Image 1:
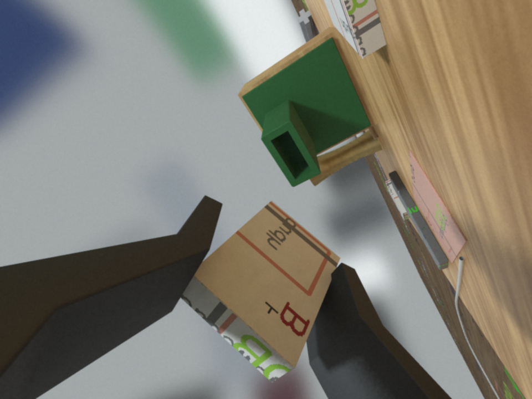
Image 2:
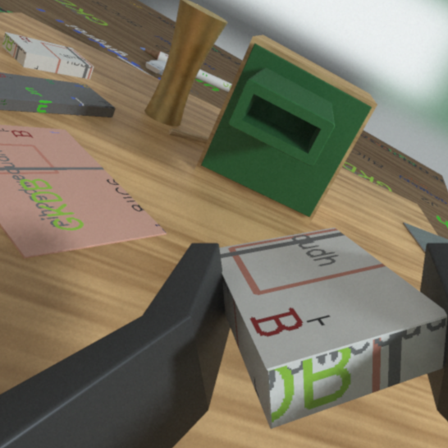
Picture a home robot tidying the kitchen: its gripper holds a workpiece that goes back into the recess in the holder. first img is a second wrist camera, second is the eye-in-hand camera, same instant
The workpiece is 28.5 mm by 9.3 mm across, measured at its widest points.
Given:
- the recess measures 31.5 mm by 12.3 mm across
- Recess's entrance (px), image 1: (291, 156)
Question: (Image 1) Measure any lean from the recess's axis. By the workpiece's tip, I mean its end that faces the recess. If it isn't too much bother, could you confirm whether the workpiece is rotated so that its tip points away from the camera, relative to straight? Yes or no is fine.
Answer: Yes
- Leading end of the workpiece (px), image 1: (297, 237)
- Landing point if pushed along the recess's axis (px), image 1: (291, 138)
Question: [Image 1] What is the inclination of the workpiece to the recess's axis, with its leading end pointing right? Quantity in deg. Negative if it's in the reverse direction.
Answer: +22
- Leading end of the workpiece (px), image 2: (277, 256)
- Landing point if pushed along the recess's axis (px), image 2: (298, 146)
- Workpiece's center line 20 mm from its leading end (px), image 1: (272, 272)
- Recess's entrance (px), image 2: (281, 124)
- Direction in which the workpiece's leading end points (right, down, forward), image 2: [-0.40, -0.26, 0.88]
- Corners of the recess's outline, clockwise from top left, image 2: (253, 93), (321, 129), (308, 153), (241, 120)
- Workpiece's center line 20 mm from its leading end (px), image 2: (310, 298)
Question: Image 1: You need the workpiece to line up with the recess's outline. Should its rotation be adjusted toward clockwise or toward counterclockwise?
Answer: It should be adjusted toward clockwise.
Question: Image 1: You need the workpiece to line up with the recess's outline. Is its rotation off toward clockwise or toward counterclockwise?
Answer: It's off toward counterclockwise.
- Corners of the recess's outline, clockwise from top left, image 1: (270, 140), (287, 130), (311, 171), (295, 179)
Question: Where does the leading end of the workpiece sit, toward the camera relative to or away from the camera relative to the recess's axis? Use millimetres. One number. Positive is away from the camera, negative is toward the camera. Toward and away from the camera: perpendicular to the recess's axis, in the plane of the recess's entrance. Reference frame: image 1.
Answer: -12
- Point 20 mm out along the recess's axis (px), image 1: (292, 170)
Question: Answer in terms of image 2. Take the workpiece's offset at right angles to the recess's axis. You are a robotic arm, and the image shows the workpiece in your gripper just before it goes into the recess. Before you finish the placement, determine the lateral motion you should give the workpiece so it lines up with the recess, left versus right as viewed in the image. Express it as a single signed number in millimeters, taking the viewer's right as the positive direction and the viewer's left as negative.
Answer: -7 mm
